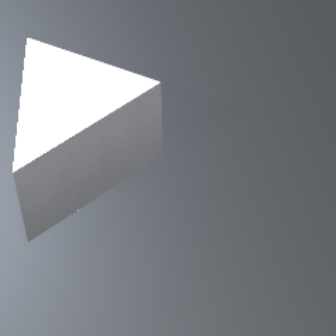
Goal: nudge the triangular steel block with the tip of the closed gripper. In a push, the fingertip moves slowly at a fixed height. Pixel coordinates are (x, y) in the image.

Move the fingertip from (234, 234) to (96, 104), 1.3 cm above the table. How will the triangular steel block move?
It slides, and turns counterclockwise by about 55° (seen from above).
